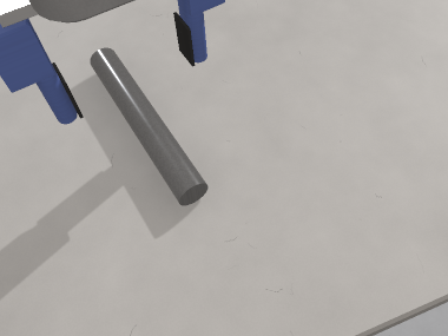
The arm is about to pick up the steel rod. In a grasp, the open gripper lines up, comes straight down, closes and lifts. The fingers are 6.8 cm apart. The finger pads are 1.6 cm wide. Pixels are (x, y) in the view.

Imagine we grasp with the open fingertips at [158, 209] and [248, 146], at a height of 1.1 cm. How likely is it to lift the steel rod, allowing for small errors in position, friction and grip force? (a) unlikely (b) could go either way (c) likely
b
